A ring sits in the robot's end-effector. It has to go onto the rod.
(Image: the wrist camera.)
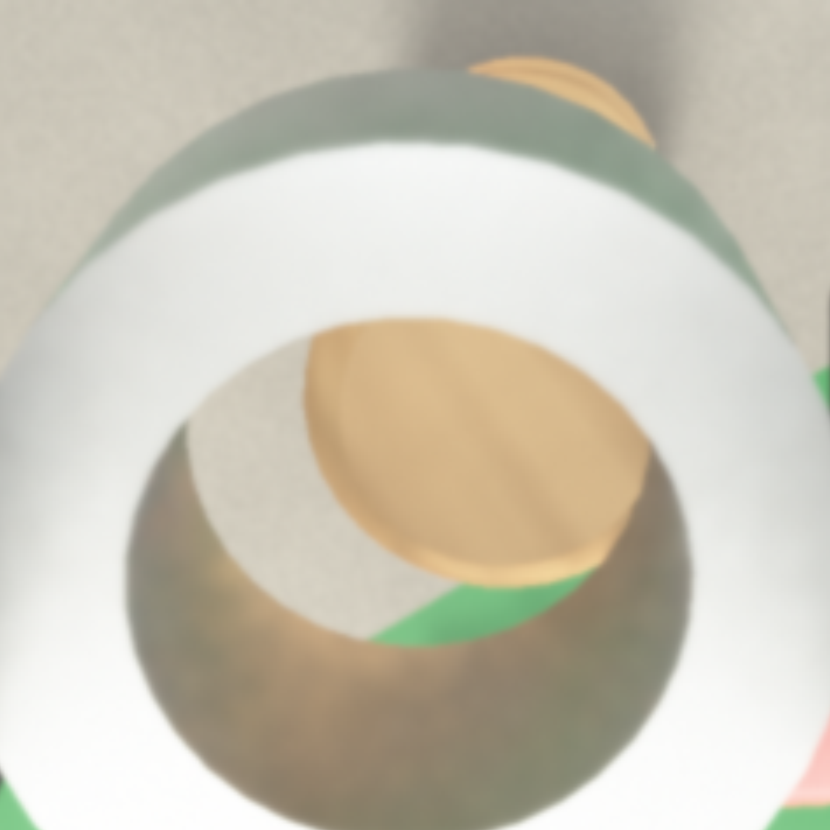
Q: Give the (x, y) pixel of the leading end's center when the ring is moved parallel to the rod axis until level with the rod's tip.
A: (424, 415)
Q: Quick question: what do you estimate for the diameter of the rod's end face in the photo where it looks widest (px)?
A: 325 px
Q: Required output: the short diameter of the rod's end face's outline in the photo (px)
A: 308 px
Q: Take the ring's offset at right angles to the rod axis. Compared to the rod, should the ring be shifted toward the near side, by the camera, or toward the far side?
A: Toward the near side, 1 mm.
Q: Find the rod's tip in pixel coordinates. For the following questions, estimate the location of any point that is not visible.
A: (502, 413)
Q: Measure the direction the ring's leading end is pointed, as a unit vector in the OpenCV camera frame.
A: [-0.07, -0.22, 0.97]
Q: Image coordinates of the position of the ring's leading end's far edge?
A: (369, 765)
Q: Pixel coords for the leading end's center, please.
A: (420, 431)
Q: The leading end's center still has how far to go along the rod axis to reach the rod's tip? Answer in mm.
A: 2 mm
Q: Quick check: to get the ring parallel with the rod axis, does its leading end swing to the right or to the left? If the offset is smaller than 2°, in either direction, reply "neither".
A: right
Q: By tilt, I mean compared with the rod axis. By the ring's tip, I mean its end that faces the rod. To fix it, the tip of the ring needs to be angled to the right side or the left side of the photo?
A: It needs to be angled to the right side.
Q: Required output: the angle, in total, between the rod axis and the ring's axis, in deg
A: 3.0°
